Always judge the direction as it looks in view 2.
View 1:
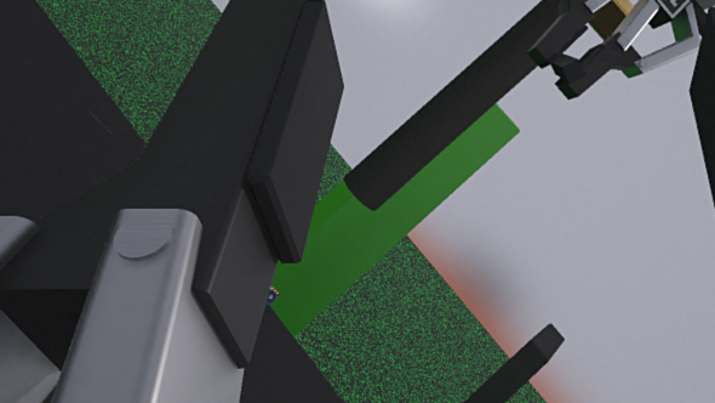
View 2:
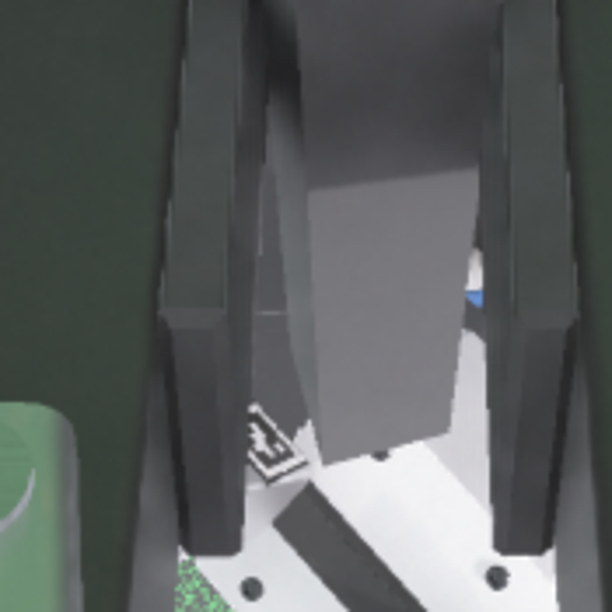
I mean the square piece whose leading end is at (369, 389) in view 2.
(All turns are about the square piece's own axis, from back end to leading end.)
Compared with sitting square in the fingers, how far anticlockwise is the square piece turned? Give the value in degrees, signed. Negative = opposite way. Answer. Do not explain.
15.5
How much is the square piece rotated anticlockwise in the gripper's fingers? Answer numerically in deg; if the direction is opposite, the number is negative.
15.5
